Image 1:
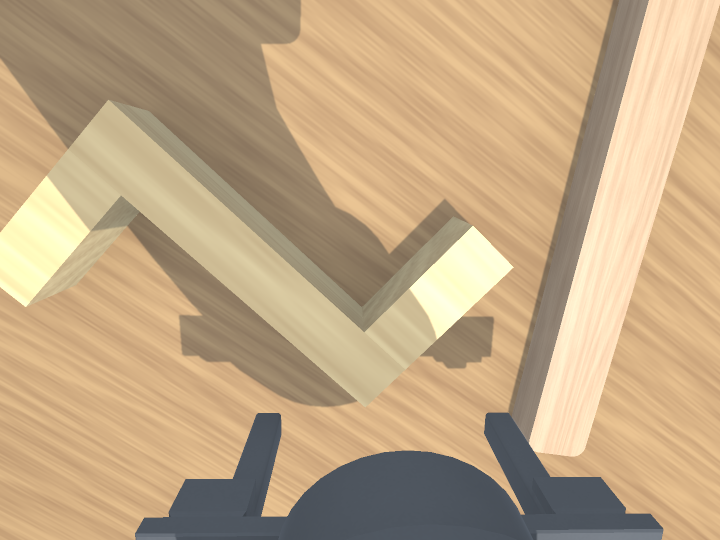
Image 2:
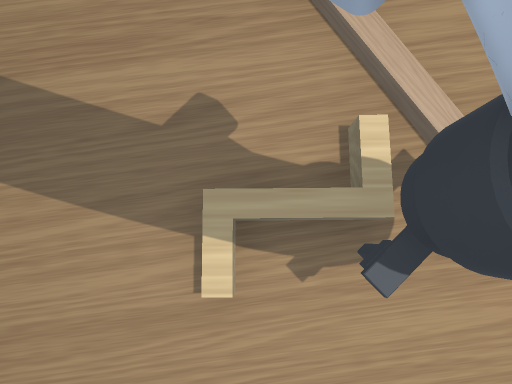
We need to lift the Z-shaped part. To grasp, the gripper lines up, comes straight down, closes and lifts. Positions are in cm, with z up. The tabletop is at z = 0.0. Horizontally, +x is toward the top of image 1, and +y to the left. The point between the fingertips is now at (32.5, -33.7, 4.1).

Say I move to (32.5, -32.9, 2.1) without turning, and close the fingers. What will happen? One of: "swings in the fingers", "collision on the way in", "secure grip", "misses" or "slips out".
slips out
